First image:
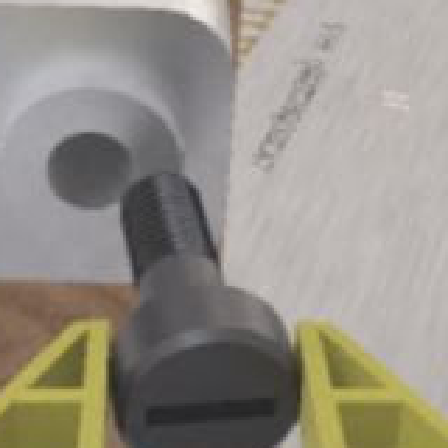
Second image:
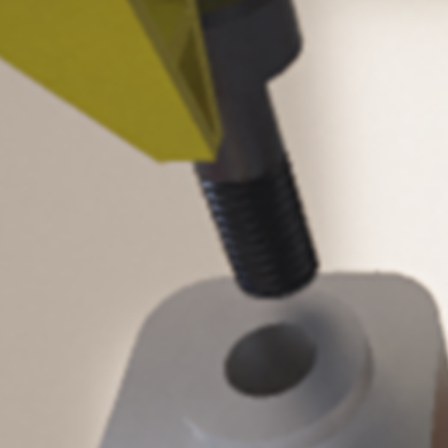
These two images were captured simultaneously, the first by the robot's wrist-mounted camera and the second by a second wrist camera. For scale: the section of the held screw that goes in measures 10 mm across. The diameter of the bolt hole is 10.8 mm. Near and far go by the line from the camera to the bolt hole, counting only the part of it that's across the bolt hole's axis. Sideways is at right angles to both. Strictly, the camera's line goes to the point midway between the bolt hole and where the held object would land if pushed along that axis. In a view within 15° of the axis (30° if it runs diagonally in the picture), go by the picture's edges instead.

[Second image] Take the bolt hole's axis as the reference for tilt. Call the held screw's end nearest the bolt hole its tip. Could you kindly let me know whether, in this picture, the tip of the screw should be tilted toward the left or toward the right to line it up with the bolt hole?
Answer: The tip should be tilted toward the right.
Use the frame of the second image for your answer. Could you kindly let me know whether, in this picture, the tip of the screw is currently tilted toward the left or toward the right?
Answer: The tip is tilted toward the left.
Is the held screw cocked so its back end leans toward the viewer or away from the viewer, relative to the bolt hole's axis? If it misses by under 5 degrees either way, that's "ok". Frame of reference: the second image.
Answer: Away
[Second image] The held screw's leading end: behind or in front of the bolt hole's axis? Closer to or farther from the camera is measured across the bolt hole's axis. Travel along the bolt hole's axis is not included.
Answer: Behind
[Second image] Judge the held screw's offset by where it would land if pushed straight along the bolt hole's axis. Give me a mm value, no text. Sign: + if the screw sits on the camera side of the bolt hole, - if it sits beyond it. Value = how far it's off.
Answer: -7
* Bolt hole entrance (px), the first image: [90, 171]
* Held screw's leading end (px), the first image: [159, 205]
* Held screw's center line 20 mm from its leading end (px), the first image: [184, 302]
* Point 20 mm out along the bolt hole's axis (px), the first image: [84, 262]
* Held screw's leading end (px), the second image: [279, 274]
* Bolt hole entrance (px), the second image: [271, 359]
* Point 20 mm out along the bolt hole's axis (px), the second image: [218, 249]
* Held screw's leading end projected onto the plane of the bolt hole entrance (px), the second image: [291, 303]
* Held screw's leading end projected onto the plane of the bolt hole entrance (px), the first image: [159, 180]
